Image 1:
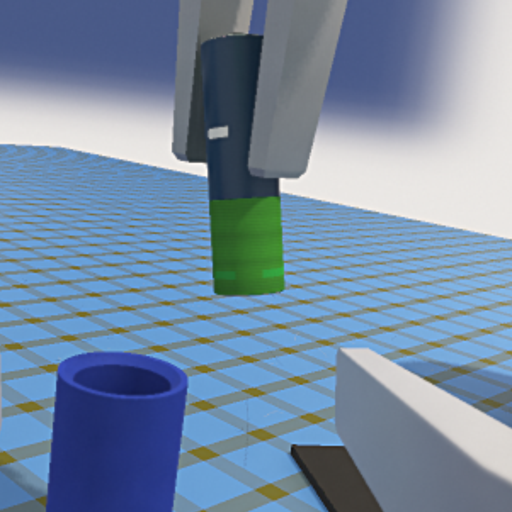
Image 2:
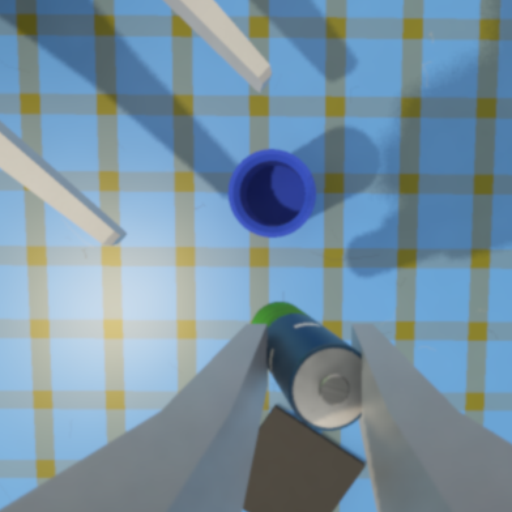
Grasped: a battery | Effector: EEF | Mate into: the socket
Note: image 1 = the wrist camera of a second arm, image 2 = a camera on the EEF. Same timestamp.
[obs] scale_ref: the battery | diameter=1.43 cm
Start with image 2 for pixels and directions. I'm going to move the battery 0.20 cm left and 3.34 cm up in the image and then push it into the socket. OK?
Not yet. Swing the battery's tail end 12 degrees left, pivoting on its tip. Then make that move, and push it straight in.
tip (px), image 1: (249, 292)
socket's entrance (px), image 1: (123, 373)
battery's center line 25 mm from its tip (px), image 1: (242, 168)
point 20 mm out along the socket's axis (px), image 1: (134, 261)
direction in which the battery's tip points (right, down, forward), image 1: [0.06, 1.00, 0.07]
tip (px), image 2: (278, 330)
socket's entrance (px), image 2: (272, 193)
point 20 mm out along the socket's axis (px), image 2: (267, 191)
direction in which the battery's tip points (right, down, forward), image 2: [-0.22, -0.08, 0.97]
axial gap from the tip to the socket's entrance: 1.10 cm
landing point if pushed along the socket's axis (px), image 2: (280, 321)
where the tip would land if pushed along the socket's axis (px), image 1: (242, 344)
